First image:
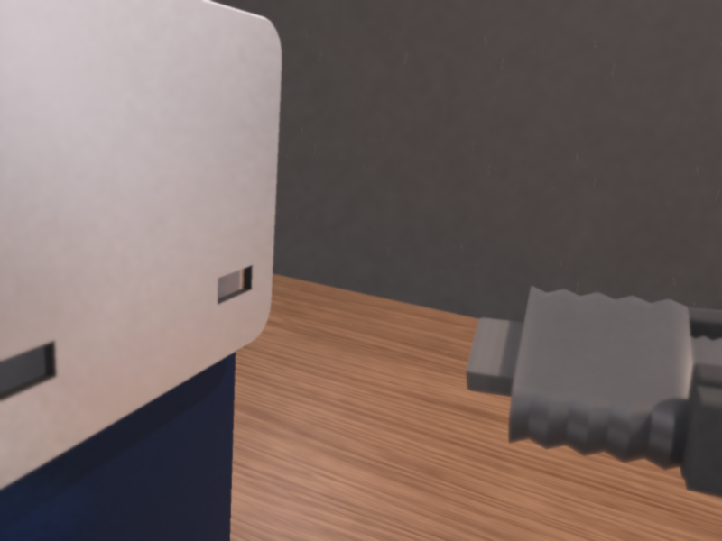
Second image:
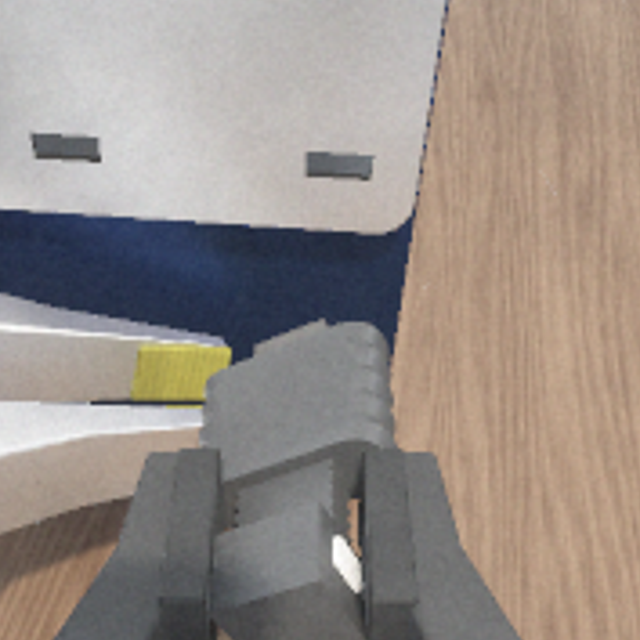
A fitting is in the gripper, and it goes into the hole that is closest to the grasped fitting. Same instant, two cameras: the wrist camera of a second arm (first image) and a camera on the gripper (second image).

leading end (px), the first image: (473, 352)
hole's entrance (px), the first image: (235, 284)
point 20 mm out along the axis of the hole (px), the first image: (309, 298)
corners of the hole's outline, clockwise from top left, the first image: (217, 278), (252, 264), (251, 289), (217, 304)
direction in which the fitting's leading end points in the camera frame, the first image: [-0.94, -0.09, 0.32]
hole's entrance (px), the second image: (338, 166)
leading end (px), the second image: (295, 342)
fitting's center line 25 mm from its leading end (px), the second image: (294, 429)
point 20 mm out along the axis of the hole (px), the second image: (337, 214)
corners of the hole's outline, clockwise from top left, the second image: (306, 151), (373, 155), (370, 180), (304, 176)
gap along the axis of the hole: 60.8 mm
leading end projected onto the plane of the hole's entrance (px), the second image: (307, 173)
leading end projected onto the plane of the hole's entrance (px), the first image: (218, 301)
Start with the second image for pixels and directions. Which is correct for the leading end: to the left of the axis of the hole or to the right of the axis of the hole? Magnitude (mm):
left, 7.4 mm
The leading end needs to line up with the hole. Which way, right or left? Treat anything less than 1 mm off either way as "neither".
right
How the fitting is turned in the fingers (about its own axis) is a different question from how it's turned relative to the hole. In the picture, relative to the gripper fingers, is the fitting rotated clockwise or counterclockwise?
It's rotated counterclockwise.
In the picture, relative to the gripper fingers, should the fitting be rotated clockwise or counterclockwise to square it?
It should be rotated clockwise.
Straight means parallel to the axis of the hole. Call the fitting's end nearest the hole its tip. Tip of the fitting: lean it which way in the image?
Right
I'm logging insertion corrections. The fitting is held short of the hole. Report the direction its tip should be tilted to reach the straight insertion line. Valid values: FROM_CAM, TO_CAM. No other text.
TO_CAM
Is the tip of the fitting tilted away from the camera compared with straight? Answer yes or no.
yes
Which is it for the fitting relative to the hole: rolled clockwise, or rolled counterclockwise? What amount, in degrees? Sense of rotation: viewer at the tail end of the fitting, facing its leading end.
counterclockwise, 29°
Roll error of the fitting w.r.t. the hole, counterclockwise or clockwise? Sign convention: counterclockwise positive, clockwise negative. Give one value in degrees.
29
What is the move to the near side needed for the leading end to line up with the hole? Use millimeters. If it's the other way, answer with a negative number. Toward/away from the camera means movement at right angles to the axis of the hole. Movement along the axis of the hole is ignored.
2.3
